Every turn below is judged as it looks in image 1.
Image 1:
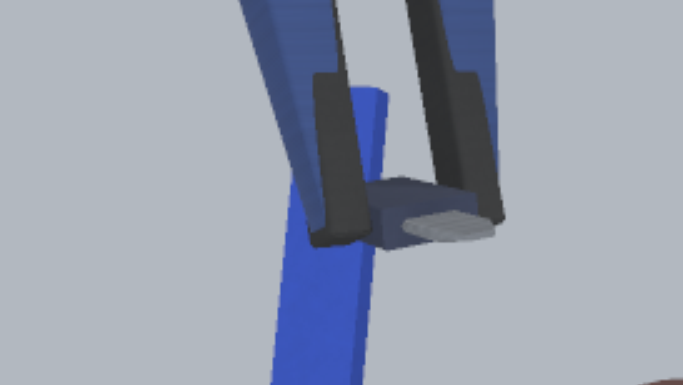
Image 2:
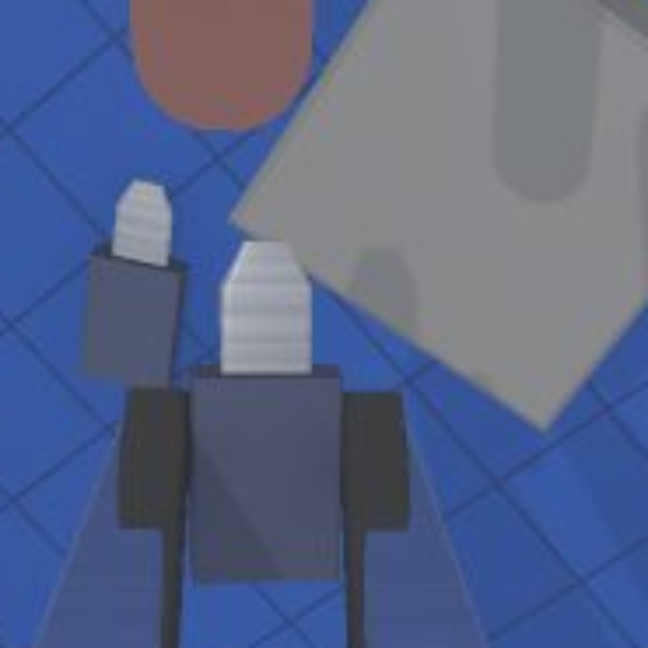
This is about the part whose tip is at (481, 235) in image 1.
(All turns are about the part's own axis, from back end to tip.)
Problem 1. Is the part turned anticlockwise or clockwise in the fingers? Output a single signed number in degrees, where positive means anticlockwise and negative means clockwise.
5
